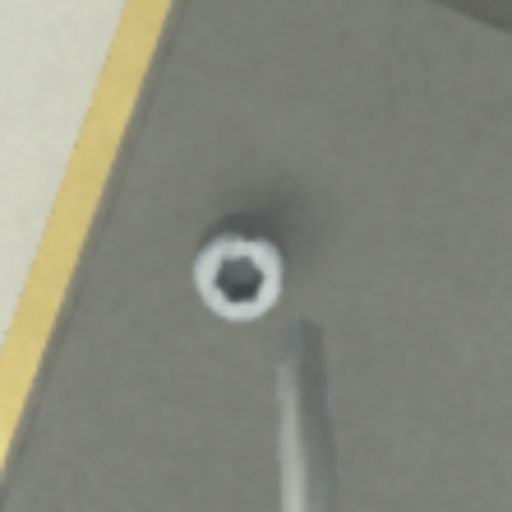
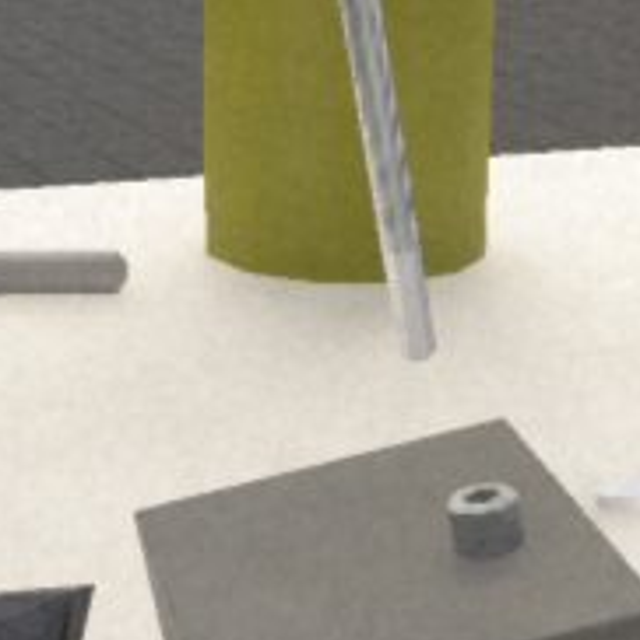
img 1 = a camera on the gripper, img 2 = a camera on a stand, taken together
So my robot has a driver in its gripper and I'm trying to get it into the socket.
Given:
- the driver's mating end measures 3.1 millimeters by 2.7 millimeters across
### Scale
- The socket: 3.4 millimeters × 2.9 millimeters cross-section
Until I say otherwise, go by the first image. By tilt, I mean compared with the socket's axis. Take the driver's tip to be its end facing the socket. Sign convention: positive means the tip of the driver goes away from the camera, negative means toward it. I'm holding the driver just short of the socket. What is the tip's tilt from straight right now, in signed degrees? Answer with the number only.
5
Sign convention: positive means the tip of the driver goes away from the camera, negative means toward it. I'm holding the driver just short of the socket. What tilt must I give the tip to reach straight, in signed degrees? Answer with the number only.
-5
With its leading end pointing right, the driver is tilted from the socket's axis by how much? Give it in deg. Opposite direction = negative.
-2
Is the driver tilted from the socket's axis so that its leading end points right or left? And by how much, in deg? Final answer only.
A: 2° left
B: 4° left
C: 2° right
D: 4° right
A
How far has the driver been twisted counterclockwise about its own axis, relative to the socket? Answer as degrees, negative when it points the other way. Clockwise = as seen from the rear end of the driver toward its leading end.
23
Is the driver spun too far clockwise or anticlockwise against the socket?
anticlockwise
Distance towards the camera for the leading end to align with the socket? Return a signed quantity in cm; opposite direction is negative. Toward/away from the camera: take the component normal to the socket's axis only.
-0.16
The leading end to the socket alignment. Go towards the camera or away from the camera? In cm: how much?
away, 0.16 cm
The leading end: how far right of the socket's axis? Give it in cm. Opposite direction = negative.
0.42
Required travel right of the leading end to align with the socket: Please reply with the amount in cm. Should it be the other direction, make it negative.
-0.42
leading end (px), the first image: (300, 339)
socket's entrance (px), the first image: (239, 280)
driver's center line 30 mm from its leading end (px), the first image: (310, 480)
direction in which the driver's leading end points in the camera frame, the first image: [-0.04, -0.40, 0.92]
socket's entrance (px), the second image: (480, 495)
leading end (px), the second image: (418, 354)
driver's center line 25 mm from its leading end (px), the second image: (371, 74)
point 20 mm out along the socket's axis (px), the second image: (441, 281)
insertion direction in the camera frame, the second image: [0.17, 0.92, 0.36]
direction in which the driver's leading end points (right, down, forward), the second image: [0.15, 0.88, 0.45]
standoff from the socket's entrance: 1.51 cm
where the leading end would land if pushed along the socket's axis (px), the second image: (449, 516)
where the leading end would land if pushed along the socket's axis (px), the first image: (304, 262)
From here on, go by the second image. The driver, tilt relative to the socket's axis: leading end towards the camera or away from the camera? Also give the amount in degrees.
away, 5°
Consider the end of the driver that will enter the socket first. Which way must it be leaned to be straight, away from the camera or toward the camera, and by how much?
Toward the camera, 5°
